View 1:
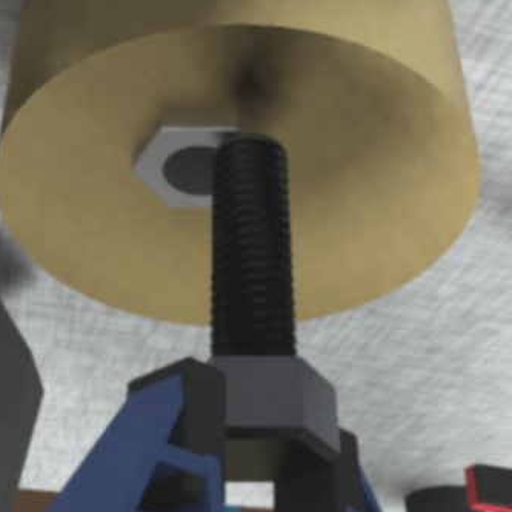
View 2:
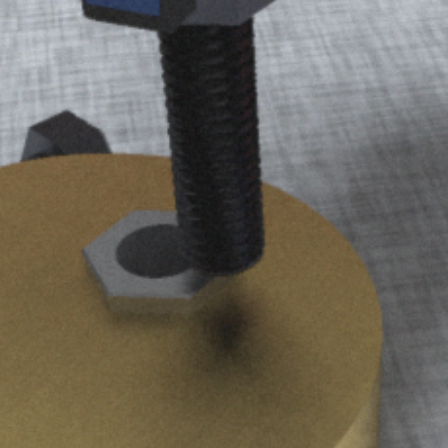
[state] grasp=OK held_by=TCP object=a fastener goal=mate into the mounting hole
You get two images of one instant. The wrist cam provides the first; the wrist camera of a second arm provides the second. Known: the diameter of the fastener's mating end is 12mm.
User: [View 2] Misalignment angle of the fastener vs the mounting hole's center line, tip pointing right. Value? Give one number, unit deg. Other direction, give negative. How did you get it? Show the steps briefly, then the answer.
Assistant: Tip at [222, 252]
30 mm back along its center line: [207, 55]
If it were straight, that would be at [207, 55]
The difference has a component of 0.0 px right
At about 8.21 px/mm, that's 0.0 / 8.21 = 0.0 mm
Its tail end leans asin(0.0 / 30) = 0° that way
Final answer: 0
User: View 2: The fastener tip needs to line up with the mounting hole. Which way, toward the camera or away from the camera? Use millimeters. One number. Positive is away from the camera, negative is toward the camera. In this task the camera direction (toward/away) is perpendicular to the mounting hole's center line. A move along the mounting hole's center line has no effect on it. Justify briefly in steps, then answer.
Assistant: View 2: tip at [222, 252], mounting hole at [160, 250]
View 1: tip at [249, 157], mounting hole at [201, 171]
Let g be the gap along the axis, d the offset away from view 2's camera, and s the offset to the right in view 2
s ≈ 8.7 mm
In view 2 it looks -1.2 mm out along the axis: 0.8 g + 0.6 d - 0.02 s = -1.2
In view 1 it looks 7.5 mm across the axis (right is positive): -0.96 d + 0.28 s = 7.5
Solving: g = 2.7 mm, d = -5.3 mm
Final answer: 5.3
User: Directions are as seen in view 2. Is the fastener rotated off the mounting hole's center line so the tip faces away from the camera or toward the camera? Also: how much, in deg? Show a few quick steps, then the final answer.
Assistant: Tip at [222, 252]
30 mm back along its center line: [207, 55]
If it were straight, that would be at [207, 55]
The difference has a component of 0.0 px away from the camera
At about 4.03 px/mm, that's 0.0 / 4.03 = 0.0 mm
Its tail end leans asin(0.0 / 30) = 0° that way
Final answer: 0 degrees
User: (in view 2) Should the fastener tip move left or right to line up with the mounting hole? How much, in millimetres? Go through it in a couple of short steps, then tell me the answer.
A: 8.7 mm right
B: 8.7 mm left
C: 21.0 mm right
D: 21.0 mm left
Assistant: Tip at [222, 252], mounting hole at [160, 250]
Gap along the axis ≈ 2.6 mm
Pushed straight in, it lands at [224, 267]
Its miss has a component of 62.0 px right
Scale that way ≈ 7.11 px/mm
Offset = 62.0 / 7.11 = 8.7 mm
Final answer: B
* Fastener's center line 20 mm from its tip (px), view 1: [251, 266]
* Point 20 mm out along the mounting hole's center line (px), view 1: [199, 275]
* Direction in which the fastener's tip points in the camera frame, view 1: [0.00, -0.88, 0.47]
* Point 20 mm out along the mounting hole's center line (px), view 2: [145, 128]
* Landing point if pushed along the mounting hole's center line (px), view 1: [249, 144]
